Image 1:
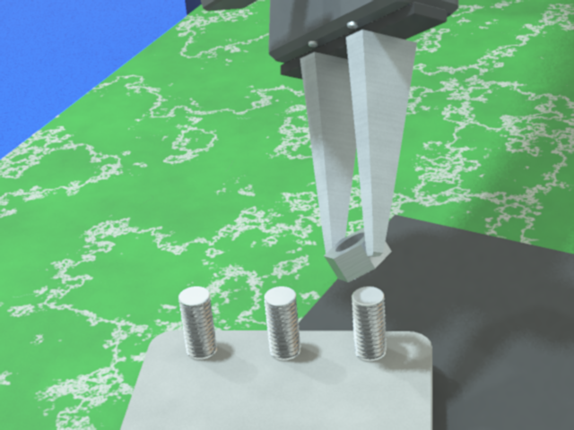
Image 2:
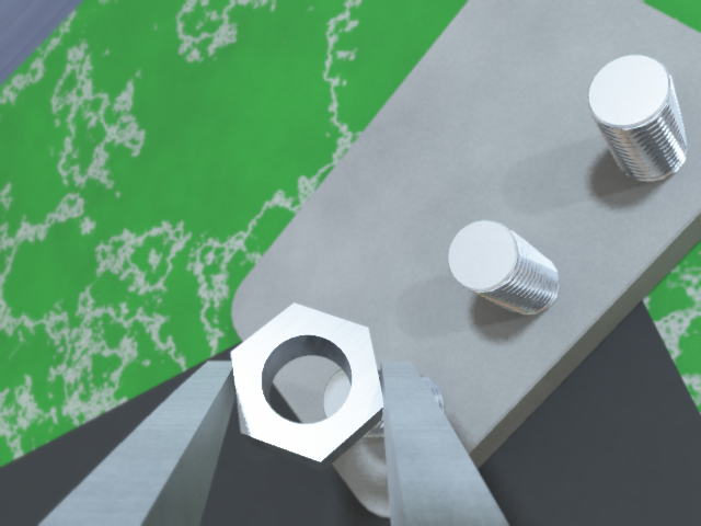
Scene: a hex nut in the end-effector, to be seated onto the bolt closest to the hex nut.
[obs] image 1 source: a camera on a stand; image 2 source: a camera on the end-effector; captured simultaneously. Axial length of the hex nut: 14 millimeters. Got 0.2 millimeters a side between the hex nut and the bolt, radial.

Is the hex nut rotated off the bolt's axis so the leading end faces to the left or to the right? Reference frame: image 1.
Right

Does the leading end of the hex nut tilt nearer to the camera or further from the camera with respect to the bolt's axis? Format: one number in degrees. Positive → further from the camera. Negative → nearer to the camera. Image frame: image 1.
-16

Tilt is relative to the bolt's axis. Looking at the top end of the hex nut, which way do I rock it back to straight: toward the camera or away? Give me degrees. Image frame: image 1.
Toward the camera, 16°
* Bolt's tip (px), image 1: (367,295)
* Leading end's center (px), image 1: (364,265)
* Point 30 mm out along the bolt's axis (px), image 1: (365,243)
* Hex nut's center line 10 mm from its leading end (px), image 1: (354,248)
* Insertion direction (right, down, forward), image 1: [0.08, 0.85, 0.52]
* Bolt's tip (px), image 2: (351,400)
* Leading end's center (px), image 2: (310,395)
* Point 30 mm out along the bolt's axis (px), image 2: (268,394)
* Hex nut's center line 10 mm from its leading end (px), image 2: (307,383)
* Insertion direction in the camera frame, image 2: [0.51, 0.21, 0.84]
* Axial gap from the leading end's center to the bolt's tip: 17.1 mm
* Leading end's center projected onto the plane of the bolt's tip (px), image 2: (353,398)
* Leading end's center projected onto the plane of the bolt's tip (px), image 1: (366,295)

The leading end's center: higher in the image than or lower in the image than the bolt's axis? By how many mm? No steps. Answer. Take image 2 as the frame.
0.4 mm higher
